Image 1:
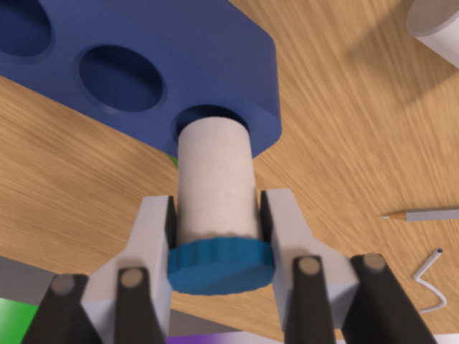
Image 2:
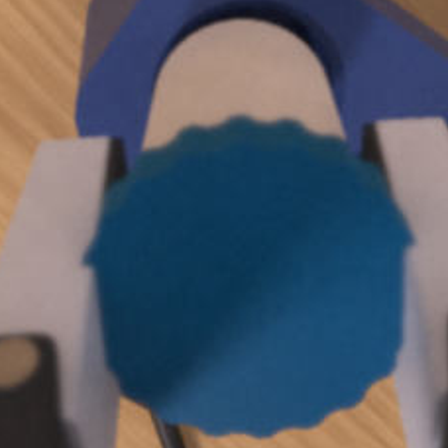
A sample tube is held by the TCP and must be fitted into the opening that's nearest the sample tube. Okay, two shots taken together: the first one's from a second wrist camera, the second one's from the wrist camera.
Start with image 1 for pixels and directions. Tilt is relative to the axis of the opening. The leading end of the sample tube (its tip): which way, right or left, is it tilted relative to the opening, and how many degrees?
Left, 6°
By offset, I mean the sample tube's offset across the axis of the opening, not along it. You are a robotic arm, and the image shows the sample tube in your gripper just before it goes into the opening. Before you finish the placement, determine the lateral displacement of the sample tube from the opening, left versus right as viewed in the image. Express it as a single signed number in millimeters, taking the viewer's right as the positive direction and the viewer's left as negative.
+1.7 mm
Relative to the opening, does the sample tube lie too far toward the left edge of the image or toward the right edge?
It lies too far toward the right edge.
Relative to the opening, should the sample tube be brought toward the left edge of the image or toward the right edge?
It should be brought toward the left edge.
